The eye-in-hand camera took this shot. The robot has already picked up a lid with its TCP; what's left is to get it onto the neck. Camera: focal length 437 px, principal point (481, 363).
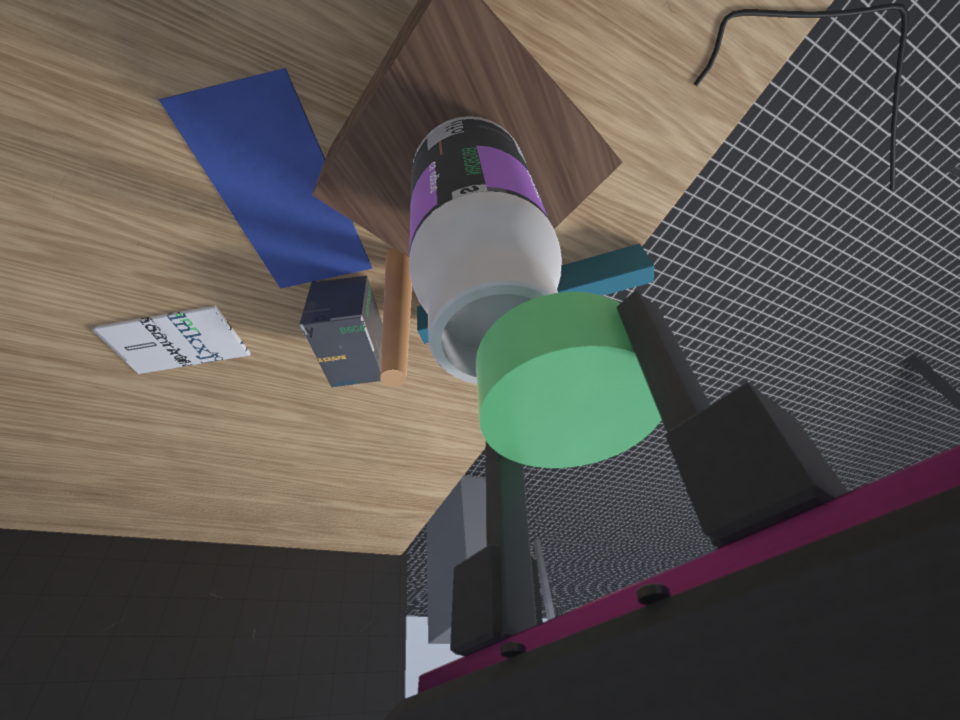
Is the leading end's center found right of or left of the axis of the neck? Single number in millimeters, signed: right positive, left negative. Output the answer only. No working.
17

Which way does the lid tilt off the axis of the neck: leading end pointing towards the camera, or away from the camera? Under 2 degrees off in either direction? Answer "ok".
Away

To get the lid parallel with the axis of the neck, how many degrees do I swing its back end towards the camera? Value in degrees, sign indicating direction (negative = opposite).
-3

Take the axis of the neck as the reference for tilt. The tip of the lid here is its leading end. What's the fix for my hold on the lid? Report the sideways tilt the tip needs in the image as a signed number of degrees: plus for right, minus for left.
-2°
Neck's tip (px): (499, 340)
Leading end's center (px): (558, 360)
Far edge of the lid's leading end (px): (567, 410)
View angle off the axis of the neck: 44 degrees
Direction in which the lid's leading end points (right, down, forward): [-0.05, -0.70, 0.72]
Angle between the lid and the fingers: 4 degrees
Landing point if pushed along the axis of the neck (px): (550, 333)
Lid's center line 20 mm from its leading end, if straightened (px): (574, 410)
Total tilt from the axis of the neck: 3 degrees
